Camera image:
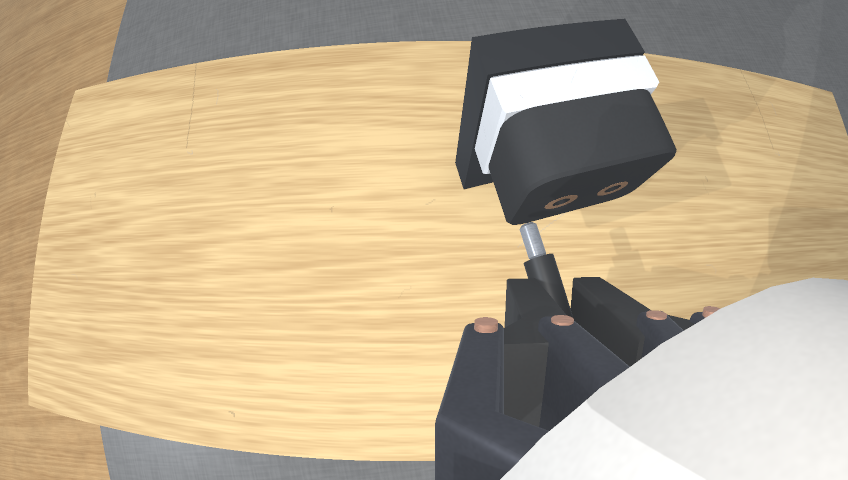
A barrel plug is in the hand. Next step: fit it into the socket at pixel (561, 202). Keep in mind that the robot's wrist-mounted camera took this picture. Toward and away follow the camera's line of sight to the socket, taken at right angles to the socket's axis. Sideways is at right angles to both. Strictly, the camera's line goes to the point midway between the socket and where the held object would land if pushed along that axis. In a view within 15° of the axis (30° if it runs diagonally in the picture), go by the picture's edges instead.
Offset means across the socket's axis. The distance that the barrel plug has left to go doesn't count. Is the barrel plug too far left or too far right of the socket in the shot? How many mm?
Left, 12 mm
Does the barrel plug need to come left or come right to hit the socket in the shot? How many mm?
Right, 12 mm
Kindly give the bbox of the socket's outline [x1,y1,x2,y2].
[552, 198, 570, 205]
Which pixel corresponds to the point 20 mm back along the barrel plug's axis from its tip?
(547, 287)
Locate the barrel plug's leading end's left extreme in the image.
(521, 226)
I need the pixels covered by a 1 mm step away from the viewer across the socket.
0.7
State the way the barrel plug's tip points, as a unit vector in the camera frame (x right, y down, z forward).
[-0.26, -0.94, 0.24]
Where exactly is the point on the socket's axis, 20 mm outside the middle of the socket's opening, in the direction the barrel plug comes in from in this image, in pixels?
(582, 264)
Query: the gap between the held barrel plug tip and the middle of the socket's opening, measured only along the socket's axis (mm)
3 mm
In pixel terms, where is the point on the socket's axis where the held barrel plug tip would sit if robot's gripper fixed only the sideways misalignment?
(564, 212)
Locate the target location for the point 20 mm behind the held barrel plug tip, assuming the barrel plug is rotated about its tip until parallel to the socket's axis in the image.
(547, 287)
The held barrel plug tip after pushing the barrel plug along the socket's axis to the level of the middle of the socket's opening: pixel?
(523, 214)
